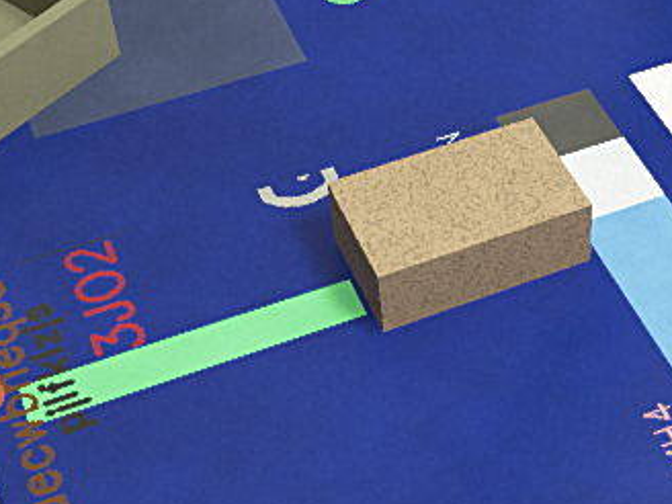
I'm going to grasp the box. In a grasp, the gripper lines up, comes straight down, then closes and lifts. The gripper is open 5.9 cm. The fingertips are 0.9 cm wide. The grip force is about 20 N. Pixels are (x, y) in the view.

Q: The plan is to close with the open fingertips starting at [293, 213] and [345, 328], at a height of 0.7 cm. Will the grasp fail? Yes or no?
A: Yes
